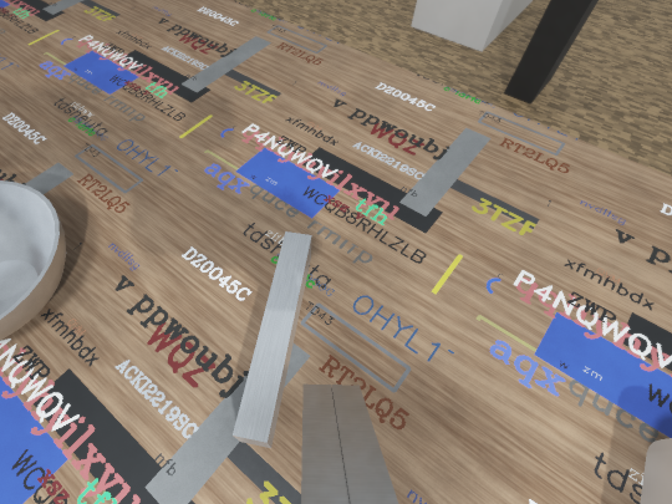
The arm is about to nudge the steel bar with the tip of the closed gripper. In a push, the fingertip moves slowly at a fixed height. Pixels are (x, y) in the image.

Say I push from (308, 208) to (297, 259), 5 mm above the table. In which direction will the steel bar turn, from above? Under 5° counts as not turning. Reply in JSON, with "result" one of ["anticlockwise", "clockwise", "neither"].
{"result": "neither"}

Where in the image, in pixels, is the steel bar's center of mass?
(279, 330)

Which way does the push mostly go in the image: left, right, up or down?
down
